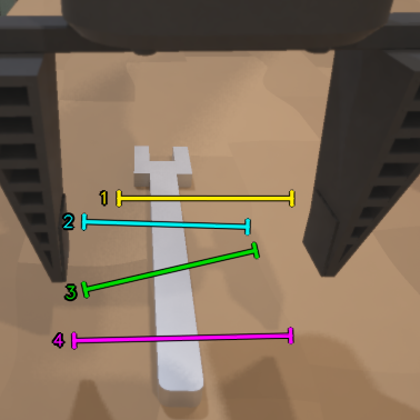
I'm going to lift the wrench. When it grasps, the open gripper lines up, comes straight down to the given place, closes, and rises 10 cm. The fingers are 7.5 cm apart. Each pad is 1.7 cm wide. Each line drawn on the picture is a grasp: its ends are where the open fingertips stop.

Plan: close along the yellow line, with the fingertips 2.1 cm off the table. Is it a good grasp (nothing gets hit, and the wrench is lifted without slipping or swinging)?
No
